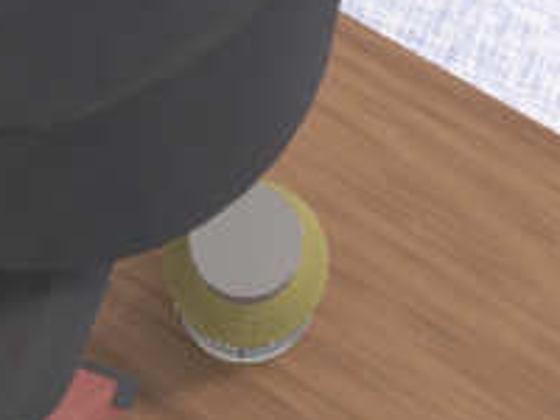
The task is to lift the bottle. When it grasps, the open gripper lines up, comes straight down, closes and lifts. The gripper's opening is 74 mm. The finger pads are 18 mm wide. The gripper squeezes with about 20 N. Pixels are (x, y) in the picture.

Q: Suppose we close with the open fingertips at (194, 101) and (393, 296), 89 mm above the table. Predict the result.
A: It slips out as the fingers close.
